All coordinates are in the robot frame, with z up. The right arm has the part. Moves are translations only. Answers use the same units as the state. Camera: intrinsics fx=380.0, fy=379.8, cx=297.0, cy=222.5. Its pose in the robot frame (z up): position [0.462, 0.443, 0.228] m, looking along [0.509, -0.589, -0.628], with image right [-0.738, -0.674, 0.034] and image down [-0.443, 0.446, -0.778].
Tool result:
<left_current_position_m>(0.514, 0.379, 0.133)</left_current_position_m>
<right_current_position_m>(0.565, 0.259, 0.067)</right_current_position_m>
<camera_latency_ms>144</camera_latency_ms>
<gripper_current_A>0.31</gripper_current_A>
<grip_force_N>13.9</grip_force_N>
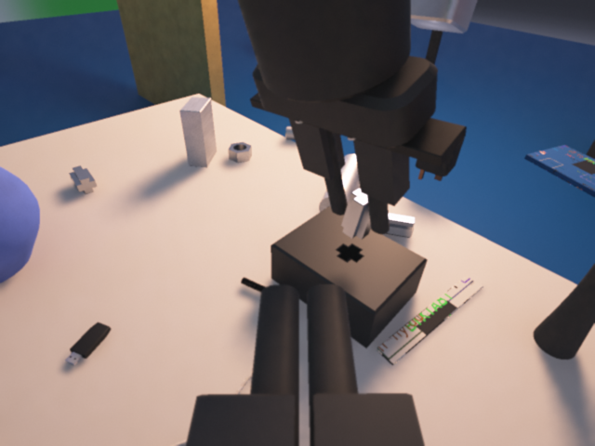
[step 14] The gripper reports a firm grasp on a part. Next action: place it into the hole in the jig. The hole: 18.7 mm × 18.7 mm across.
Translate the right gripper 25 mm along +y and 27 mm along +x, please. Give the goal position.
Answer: (0.592, 0.284, 0.067)
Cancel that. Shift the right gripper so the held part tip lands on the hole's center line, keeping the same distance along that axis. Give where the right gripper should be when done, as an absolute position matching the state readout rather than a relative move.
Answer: (0.567, 0.258, 0.067)
